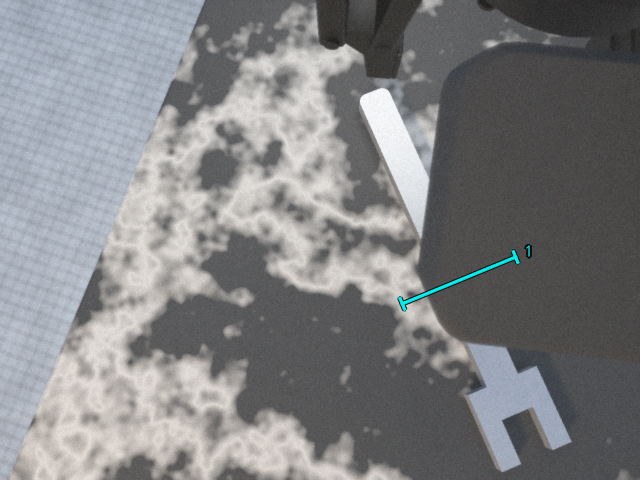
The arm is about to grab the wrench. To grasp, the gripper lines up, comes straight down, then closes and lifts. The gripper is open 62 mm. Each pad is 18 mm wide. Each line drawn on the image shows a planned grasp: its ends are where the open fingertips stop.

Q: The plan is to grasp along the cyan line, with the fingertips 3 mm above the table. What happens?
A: It's held firmly, and lifts cleanly.

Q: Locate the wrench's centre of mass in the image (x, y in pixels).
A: (455, 282)
